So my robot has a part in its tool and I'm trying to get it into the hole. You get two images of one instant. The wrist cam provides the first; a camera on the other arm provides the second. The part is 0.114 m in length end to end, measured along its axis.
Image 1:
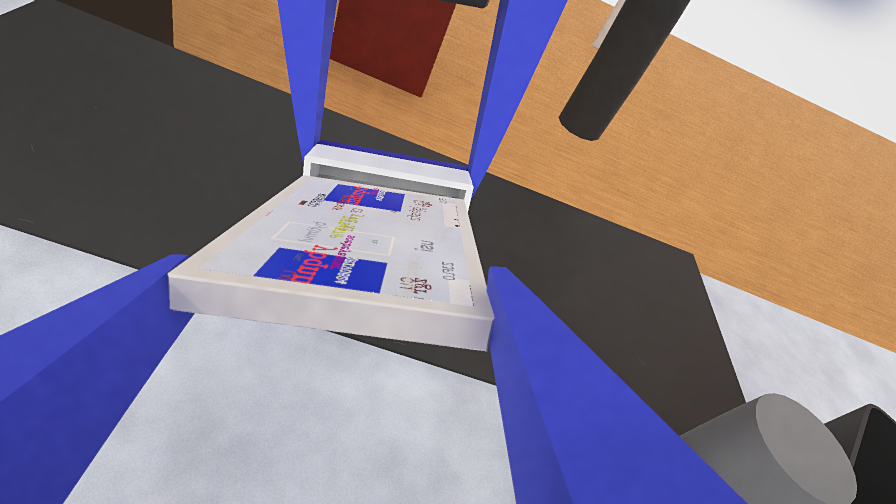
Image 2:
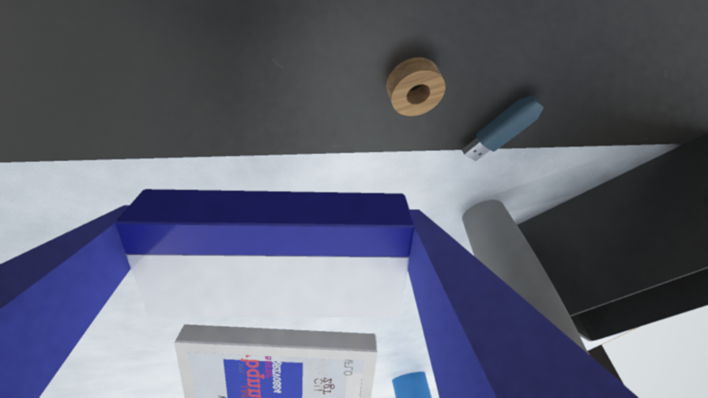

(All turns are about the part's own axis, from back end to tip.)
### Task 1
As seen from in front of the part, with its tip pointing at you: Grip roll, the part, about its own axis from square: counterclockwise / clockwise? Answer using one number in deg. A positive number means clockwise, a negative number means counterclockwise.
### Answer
-5.9
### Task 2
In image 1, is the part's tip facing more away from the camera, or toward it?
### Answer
away
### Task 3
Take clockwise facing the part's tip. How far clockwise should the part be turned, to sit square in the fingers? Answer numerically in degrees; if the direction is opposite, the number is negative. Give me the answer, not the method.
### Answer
+5.9
